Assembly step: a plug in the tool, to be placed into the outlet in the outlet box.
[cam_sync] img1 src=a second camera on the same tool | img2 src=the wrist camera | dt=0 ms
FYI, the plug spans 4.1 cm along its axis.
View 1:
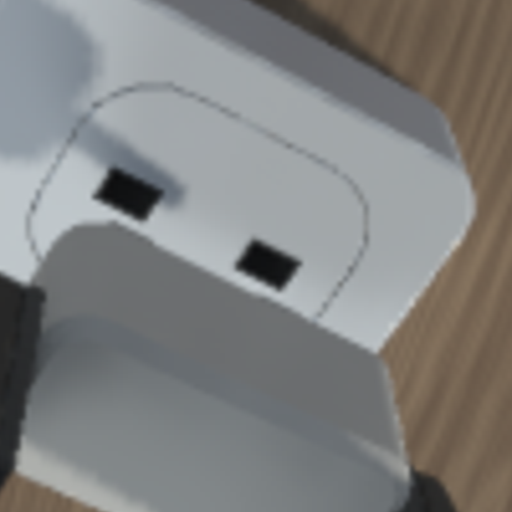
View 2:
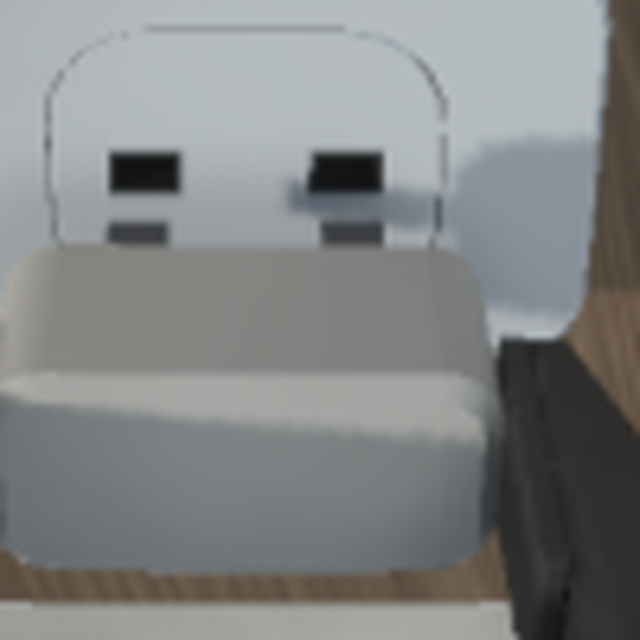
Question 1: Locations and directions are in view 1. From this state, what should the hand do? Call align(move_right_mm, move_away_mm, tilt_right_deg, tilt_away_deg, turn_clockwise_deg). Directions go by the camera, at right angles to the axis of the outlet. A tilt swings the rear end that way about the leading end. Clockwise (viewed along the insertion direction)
align(0.0, 0.0, 0, 0, 0)
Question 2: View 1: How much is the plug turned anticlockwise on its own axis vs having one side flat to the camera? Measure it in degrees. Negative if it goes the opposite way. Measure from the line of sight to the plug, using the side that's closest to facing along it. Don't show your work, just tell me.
-31
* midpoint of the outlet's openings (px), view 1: (198, 230)
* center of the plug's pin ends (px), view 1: (199, 277)
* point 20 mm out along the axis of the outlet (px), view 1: (199, 306)
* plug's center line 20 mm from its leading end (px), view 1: (199, 362)
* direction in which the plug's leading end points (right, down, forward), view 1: [-0.01, -0.37, 0.93]
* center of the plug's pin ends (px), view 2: (245, 234)
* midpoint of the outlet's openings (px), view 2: (245, 173)
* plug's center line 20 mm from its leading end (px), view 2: (243, 346)
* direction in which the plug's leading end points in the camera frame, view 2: [0.00, -0.40, 0.92]
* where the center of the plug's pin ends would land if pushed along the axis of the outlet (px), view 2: (245, 173)
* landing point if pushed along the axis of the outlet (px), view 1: (198, 230)
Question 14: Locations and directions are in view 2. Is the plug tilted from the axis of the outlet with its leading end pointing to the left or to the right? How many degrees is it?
0°
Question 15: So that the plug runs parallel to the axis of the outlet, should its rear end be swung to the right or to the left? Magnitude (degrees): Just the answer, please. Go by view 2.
0°
